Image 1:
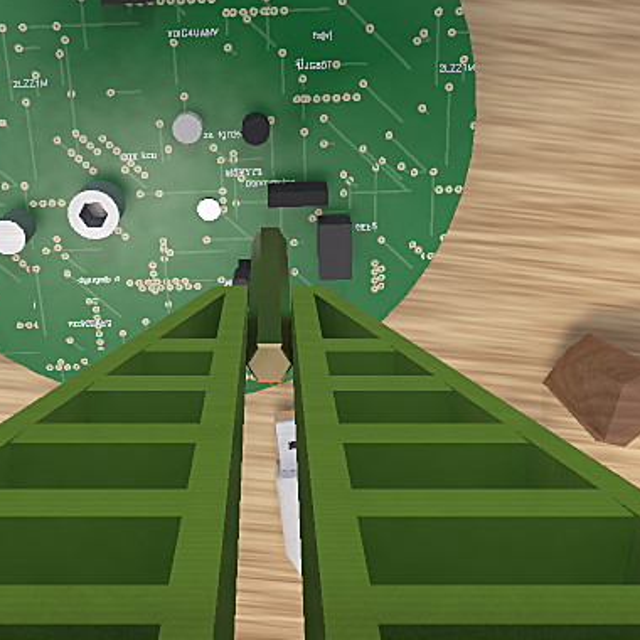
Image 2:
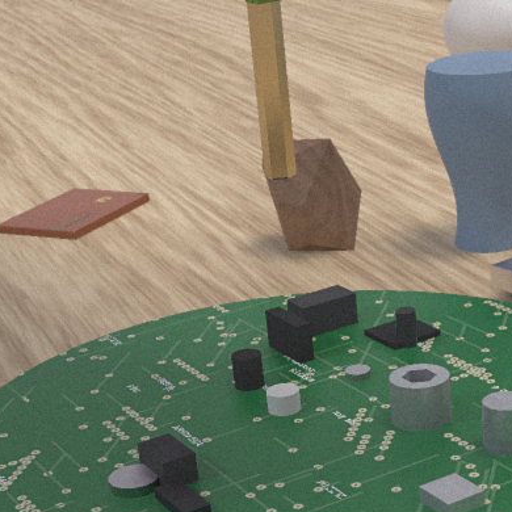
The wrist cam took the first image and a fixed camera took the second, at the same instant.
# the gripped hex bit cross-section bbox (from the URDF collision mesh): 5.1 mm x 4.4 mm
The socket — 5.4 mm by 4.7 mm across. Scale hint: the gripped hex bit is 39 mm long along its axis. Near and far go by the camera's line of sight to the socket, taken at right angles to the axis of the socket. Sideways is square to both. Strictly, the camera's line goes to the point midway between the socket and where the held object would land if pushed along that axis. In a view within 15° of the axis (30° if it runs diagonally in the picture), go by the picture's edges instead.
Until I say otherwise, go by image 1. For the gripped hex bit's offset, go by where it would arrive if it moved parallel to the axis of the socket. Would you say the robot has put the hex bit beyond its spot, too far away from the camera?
No

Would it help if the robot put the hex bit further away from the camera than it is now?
Yes

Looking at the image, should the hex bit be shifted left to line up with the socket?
Yes

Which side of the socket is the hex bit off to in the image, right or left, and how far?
Right, 28.4 mm
